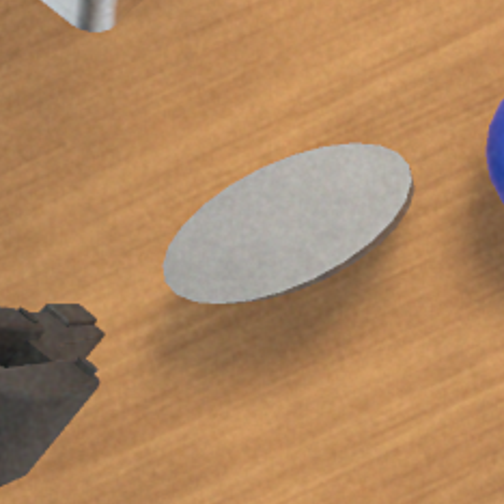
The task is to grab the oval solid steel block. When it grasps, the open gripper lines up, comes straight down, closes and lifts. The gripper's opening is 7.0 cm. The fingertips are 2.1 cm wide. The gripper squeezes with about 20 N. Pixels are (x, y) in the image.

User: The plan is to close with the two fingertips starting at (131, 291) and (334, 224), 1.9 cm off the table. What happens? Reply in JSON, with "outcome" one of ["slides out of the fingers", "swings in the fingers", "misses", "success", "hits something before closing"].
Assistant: {"outcome": "hits something before closing"}
